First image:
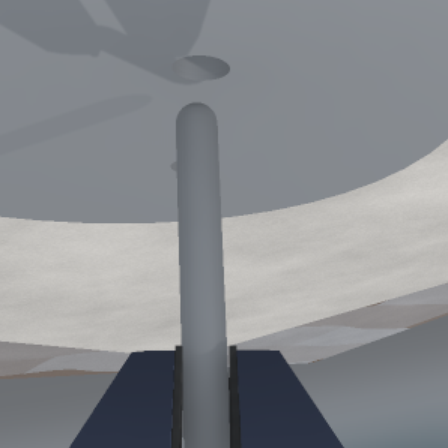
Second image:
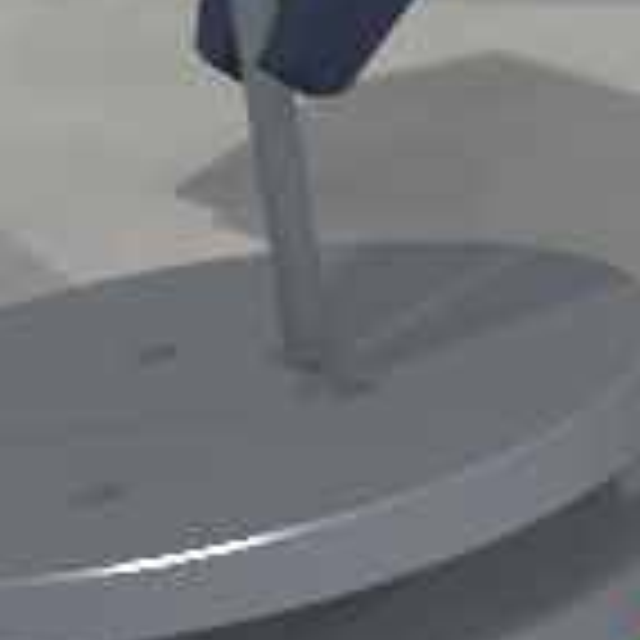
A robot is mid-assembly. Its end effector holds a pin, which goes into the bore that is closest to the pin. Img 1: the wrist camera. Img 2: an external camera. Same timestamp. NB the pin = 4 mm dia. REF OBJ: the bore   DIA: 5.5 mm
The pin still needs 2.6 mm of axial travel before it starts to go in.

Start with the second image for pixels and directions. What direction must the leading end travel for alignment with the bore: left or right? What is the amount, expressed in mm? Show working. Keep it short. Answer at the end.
Leading end at (312, 370), bore at (345, 389)
Gap along the axis ≈ 2.6 mm
Pushed straight in, it lands at (318, 399)
Its miss has a component of 29.0 px left
Scale that way ≈ 11.95 px/mm
Offset = 29.0 / 11.95 = 2.4 mm
So: right, 2.4 mm
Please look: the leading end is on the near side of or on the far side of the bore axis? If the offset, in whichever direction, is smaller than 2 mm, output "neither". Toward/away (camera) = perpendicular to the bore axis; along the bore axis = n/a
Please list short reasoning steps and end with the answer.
The second image: leading end at (312, 370), bore at (345, 389)
The first image: leading end at (195, 104), bore at (201, 68)
Let g be the gap along the axis, d the offset away from the second image's camera, and s the offset to the right in the second image
s ≈ -2.4 mm
In the second image it looks 2.1 mm out along the axis: 0.96 g + 0.28 d = 2.1
In the first image it looks -0.4 mm across the axis (right is positive): -0.8 d + 0.61 s = -0.4
Solving: g = 2.6 mm, d = -1.3 mm
So: neither
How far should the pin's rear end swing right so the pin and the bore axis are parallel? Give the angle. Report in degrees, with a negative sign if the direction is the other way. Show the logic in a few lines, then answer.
Leading end at (312, 370)
30 mm back along its center line: (259, 26)
If it were straight, that would be at (244, 24)
The difference has a component of 14.7 px right
At about 12.23 px/mm, that's 14.7 / 12.23 = 1.2 mm
Its rear end leans asin(1.2 / 30) = 2° that way, so its leading end points left
So: -2
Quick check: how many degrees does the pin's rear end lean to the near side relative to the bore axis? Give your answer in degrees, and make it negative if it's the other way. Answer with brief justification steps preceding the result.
If it were straight, the pin would be seen about 74° from end-on
It's seen about 71° from end-on
Its rear end leans 74 - 71 = 3° to the near side, so its leading end points to the far side
So: 3
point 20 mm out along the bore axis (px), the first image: (193, 274)
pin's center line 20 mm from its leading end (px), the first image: (202, 309)
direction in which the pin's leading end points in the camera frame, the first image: [-0.04, -0.92, 0.39]
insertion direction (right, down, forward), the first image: [0.02, -0.92, 0.39]
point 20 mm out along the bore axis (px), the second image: (301, 161)
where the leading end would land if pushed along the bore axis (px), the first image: (196, 80)
